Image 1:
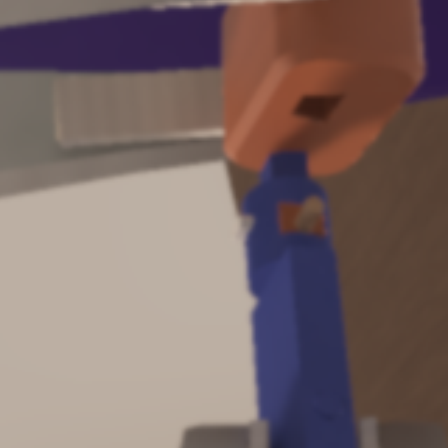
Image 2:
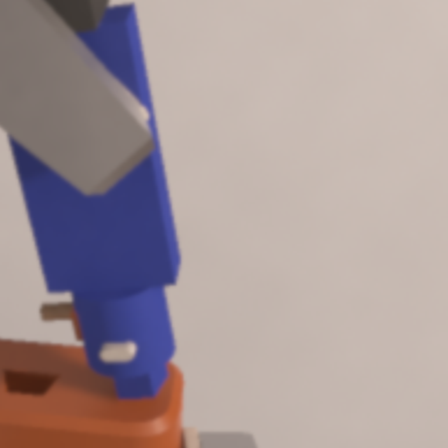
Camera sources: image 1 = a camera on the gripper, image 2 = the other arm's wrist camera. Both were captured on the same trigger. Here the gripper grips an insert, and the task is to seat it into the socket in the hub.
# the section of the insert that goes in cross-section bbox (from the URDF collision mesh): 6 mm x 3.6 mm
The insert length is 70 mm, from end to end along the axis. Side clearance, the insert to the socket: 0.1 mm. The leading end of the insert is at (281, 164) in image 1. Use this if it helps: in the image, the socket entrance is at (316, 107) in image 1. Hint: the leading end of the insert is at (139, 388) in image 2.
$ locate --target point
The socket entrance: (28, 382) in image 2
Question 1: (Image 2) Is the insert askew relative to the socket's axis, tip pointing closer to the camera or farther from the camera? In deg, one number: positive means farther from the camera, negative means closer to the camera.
-1
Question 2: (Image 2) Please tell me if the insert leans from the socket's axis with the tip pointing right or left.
Right
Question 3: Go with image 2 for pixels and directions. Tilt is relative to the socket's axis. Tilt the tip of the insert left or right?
Left
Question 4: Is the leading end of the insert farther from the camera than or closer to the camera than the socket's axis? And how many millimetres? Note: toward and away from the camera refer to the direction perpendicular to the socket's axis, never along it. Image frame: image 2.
2 mm closer
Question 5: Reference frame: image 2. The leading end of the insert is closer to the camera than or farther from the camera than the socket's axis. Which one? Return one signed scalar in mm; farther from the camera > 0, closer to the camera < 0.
-2
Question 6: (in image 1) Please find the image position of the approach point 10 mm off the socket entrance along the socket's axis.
(321, 202)
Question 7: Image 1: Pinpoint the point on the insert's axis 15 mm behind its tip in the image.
(292, 289)
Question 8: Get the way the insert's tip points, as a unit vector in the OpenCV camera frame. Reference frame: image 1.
[-0.08, -0.83, 0.55]
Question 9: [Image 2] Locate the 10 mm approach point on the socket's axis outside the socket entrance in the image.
(25, 306)
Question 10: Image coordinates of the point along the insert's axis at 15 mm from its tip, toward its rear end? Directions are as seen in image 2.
(113, 270)
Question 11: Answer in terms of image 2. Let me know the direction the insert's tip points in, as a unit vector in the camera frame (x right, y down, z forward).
[0.21, 0.84, 0.51]
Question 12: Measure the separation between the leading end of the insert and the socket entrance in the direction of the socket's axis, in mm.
1
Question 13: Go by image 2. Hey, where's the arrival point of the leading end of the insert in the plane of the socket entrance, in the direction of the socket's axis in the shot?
(138, 393)
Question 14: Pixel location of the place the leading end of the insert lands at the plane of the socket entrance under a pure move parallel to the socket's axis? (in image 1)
(281, 158)
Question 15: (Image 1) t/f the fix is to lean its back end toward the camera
false
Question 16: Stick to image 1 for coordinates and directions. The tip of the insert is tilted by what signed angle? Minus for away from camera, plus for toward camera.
-11°
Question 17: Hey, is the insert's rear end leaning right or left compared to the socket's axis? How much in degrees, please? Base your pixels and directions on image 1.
3° right
